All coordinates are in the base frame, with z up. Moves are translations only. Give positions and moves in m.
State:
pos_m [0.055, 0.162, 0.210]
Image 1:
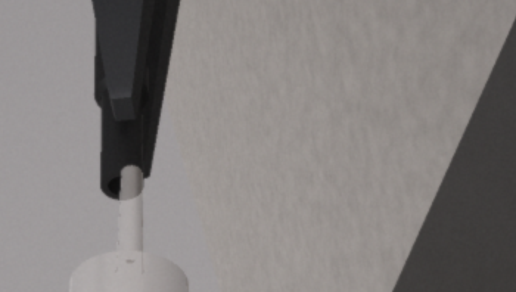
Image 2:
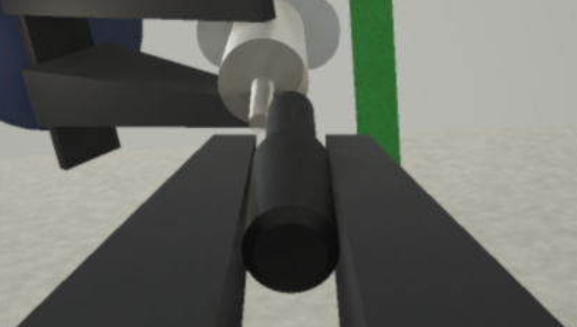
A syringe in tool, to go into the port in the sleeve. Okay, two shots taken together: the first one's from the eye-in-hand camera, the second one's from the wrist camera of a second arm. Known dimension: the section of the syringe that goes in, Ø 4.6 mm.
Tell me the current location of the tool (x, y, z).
[0.055, 0.162, 0.210]
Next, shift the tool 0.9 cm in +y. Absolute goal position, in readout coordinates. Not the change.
[0.055, 0.171, 0.210]
